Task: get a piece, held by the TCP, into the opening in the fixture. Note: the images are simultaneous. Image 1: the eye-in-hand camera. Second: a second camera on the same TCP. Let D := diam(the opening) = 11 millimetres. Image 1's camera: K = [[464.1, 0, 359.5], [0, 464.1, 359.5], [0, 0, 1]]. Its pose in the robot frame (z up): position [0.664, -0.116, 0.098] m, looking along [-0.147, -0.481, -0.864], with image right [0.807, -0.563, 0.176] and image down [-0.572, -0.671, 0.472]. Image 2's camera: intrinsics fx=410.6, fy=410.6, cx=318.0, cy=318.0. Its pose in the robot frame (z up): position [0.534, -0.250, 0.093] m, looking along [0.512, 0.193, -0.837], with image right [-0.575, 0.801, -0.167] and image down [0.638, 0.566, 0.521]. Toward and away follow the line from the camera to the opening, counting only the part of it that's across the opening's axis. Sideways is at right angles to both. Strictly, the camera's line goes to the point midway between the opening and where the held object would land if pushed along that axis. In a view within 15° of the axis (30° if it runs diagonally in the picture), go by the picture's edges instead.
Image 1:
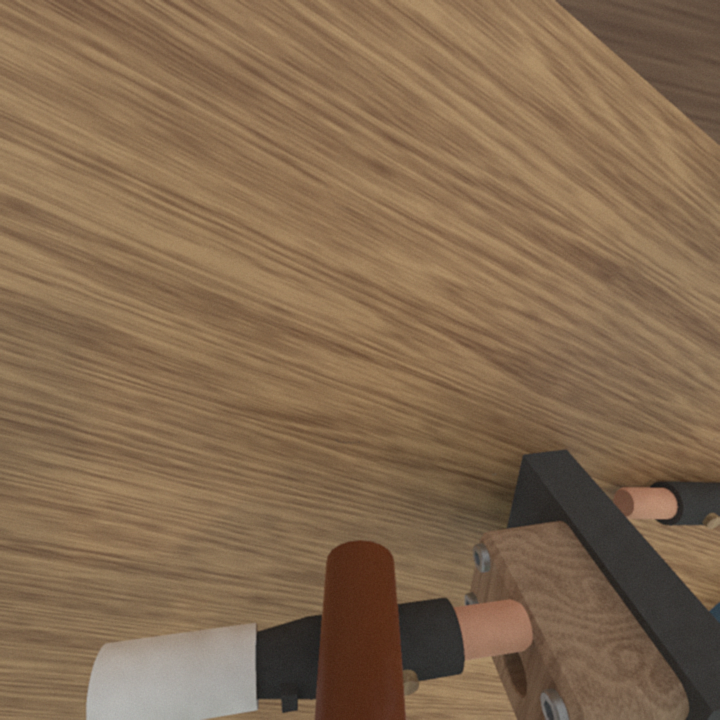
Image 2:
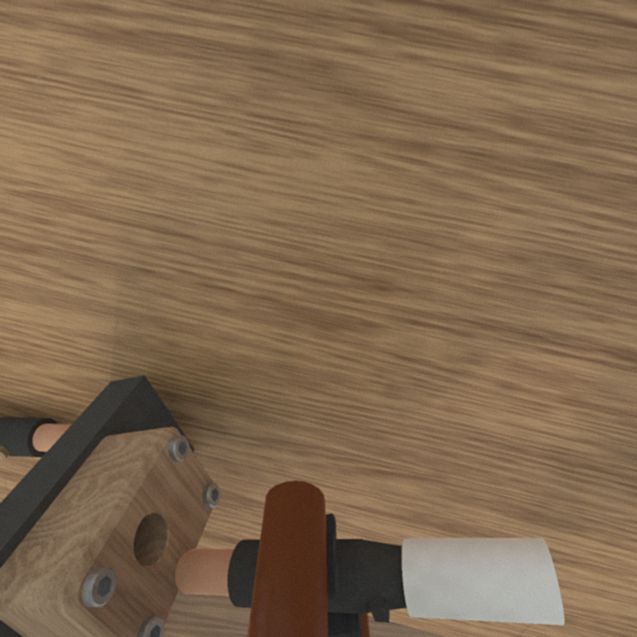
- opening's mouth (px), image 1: (513, 666)
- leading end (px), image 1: (521, 623)
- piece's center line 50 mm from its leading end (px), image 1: (284, 660)
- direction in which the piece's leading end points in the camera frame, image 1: [0.98, -0.04, 0.18]
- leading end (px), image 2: (185, 570)
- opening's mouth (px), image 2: (152, 538)
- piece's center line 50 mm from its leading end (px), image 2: (383, 575)
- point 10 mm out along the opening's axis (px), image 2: (188, 537)
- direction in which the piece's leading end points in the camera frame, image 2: [-0.95, 0.16, 0.29]
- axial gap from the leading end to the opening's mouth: 0.3 mm
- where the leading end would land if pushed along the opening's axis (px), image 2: (184, 570)
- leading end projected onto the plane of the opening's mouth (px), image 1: (523, 623)
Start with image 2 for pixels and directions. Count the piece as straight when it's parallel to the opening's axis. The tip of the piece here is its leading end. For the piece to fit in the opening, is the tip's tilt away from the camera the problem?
No
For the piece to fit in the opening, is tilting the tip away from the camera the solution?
Yes
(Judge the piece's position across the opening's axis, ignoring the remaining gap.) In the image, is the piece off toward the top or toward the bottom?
Bottom
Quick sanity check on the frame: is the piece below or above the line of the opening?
Below
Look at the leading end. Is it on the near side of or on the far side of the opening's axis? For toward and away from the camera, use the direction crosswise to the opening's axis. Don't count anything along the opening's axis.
far side
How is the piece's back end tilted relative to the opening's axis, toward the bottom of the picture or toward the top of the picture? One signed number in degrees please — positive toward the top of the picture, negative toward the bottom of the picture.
-1
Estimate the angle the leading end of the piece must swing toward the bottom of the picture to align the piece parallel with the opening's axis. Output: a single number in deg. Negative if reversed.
1
